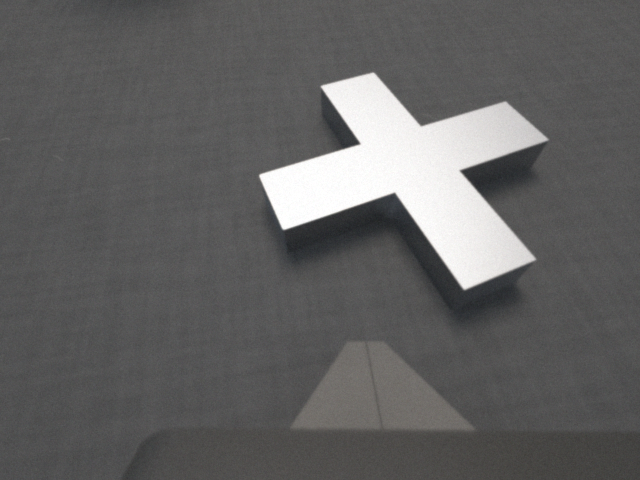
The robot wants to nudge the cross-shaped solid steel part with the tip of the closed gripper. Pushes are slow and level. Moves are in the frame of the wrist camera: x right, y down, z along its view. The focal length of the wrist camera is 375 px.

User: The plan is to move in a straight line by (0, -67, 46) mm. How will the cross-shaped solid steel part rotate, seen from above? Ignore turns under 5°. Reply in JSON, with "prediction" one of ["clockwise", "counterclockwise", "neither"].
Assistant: {"prediction": "clockwise"}

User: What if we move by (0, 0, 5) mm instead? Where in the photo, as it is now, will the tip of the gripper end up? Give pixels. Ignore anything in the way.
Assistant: (362, 353)
